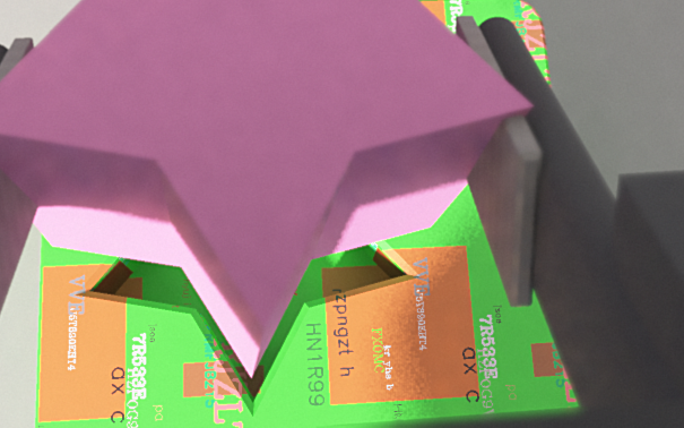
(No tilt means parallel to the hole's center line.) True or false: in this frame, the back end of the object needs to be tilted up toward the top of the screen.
False
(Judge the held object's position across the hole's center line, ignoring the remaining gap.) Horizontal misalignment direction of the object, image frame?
right
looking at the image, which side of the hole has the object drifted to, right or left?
right
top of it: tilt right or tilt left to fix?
left
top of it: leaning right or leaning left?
right
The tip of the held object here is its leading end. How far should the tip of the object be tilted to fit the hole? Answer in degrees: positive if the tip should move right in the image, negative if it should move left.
+4°
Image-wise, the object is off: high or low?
Low
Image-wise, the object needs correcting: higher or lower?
Higher
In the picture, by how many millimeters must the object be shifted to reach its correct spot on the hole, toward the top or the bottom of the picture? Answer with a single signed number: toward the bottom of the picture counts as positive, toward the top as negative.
-1.2 mm
